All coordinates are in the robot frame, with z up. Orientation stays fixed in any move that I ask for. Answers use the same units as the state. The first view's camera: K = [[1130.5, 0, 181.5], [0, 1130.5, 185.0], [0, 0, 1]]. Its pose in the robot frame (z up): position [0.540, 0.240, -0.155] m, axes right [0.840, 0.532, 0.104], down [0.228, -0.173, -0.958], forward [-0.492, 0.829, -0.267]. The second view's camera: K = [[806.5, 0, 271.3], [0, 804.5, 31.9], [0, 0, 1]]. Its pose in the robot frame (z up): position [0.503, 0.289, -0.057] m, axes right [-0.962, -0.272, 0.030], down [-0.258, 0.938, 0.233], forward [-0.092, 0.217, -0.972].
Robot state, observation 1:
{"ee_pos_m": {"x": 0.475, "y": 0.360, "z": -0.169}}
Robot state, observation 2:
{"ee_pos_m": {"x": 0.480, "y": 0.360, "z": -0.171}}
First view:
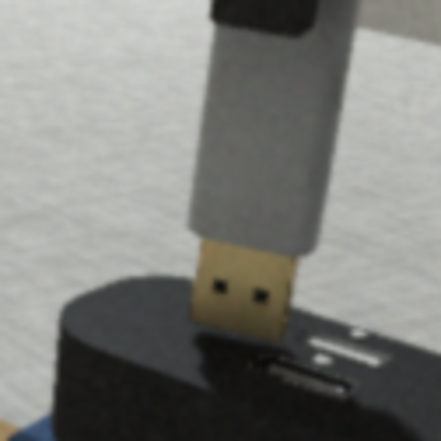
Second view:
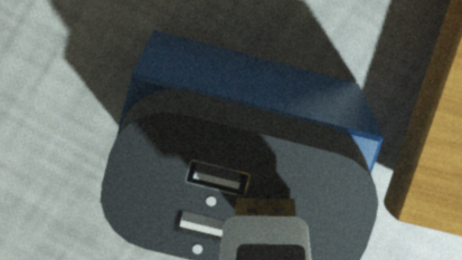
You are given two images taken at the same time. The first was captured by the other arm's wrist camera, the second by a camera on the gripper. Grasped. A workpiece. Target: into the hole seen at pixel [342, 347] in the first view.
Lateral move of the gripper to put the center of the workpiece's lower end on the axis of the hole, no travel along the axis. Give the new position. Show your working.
Now at {"x": 0.480, "y": 0.360, "z": -0.171}
Move by {"x": 0.011, "y": 0.008, "z": 0.000}
x: 0.480 + 0.011 = 0.491
y: 0.360 + 0.008 = 0.368
z: -0.171 + 0.000 = -0.171
Final answer: {"x": 0.491, "y": 0.368, "z": -0.171}

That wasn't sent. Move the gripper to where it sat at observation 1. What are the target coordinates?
{"x": 0.475, "y": 0.360, "z": -0.169}

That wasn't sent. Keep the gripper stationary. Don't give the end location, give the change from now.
{"x": 0.000, "y": 0.000, "z": 0.000}
